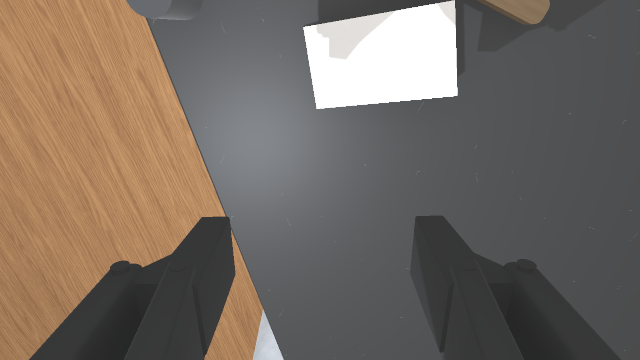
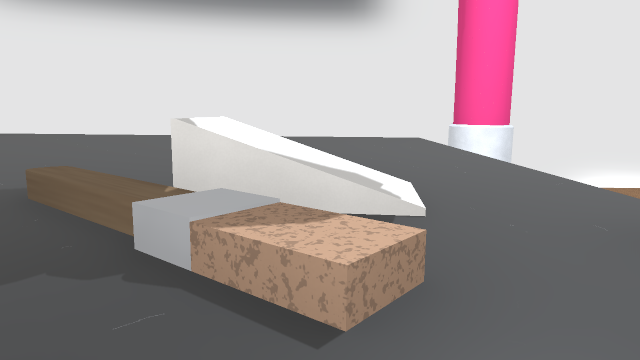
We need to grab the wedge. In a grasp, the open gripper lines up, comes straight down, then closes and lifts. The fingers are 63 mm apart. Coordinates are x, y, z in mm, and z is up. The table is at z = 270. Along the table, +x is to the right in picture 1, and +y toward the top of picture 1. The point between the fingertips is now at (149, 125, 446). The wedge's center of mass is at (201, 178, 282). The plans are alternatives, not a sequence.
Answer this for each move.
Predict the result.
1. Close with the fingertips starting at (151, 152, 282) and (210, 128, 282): It slips out of the fingers as they lift.
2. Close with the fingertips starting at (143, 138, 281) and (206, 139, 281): A finger hits the wedge on the way in.
